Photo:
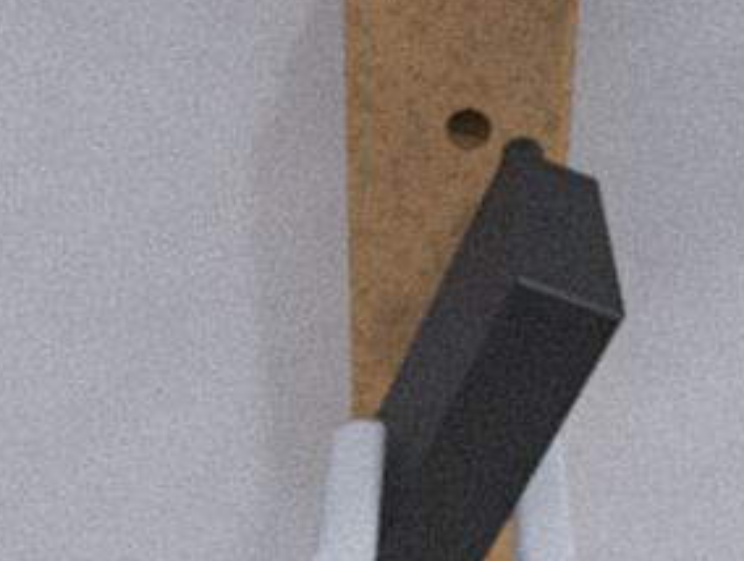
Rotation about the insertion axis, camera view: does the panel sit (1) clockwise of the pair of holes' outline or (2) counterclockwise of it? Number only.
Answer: 1
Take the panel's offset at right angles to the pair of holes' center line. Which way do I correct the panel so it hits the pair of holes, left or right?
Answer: right
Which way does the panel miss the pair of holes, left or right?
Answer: left
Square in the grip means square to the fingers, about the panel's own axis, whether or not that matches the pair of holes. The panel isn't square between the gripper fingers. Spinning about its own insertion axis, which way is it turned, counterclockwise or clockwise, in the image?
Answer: clockwise
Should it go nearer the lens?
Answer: No
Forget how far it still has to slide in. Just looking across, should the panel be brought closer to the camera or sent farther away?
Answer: farther away
